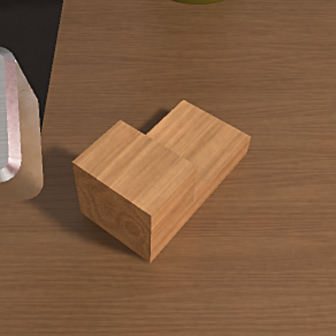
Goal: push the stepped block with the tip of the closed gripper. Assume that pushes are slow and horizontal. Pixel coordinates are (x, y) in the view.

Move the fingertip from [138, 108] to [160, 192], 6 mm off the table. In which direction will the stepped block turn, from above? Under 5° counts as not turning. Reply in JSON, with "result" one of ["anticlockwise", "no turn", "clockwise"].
{"result": "clockwise"}
